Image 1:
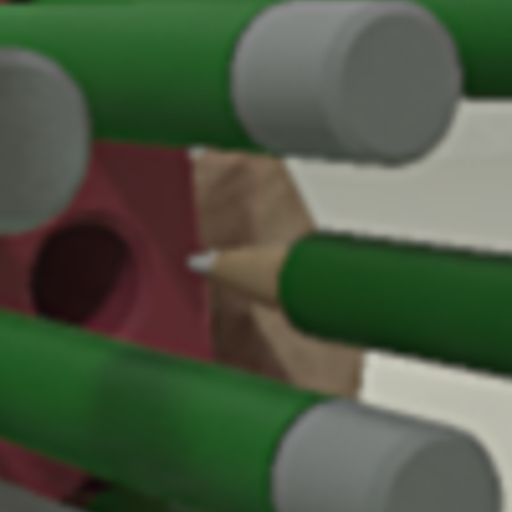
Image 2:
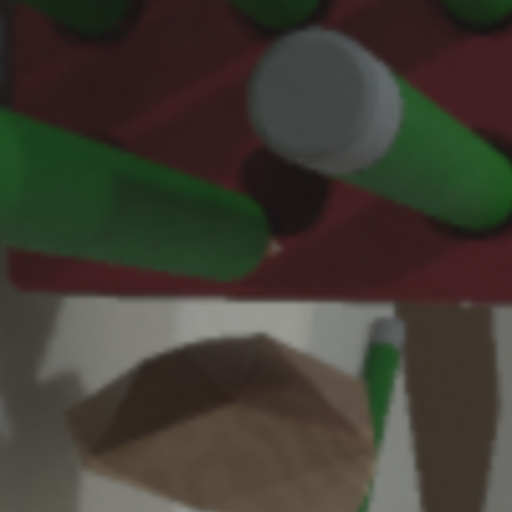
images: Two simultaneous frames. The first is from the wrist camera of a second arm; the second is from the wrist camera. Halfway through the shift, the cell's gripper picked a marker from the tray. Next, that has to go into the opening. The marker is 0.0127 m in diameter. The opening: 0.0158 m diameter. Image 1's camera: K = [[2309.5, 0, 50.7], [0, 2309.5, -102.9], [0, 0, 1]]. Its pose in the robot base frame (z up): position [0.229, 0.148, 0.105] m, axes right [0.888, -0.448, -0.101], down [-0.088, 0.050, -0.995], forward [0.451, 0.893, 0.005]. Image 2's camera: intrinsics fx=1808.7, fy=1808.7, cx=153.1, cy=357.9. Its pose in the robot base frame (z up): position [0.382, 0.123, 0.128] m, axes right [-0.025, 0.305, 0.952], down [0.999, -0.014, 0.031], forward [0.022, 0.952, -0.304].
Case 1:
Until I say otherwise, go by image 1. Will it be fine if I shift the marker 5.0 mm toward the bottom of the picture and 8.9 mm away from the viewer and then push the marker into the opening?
Not yet. That move goes the wrong way. Shift the marker 5.0 mm toward the bottom of the picture and 8.9 mm toward the viewer. Then guide it straight in.
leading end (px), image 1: (193, 263)
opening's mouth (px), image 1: (90, 284)
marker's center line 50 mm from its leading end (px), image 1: (425, 301)
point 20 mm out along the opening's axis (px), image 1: (168, 300)
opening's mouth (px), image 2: (277, 188)
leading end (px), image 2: (274, 248)
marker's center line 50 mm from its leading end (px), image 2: (186, 225)
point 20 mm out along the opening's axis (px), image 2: (246, 178)
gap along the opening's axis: 9.1 mm
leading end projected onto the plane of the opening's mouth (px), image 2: (287, 250)
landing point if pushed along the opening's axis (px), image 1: (157, 256)

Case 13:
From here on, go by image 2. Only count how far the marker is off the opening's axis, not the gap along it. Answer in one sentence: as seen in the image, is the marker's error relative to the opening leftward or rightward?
Its error is rightward.

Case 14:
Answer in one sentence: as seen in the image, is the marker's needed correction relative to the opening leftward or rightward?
Its needed correction is leftward.

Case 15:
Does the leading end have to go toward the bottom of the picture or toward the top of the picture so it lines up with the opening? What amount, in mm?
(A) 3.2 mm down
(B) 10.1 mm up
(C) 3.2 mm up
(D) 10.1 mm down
B

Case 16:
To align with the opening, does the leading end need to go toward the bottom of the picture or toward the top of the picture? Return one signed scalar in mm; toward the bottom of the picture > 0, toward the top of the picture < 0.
-10.1
